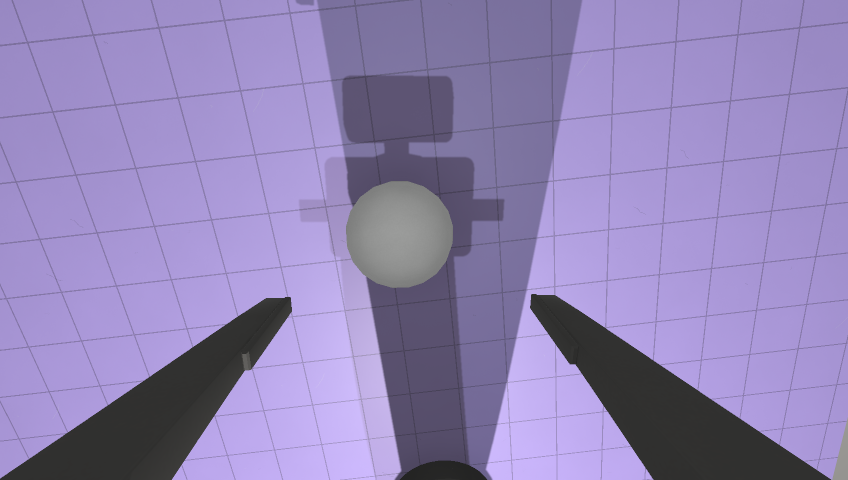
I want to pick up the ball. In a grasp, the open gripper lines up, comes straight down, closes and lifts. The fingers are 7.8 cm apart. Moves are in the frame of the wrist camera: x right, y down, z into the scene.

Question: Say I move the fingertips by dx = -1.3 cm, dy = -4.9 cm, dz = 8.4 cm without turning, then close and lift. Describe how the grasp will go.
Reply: A finger catches its edge, and pushes it aside.

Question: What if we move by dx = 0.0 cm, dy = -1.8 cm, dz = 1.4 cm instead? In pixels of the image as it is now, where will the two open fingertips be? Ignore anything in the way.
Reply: [306, 246] and [519, 244]

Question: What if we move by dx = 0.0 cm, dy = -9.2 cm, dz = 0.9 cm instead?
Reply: [301, 35] and [522, 38]
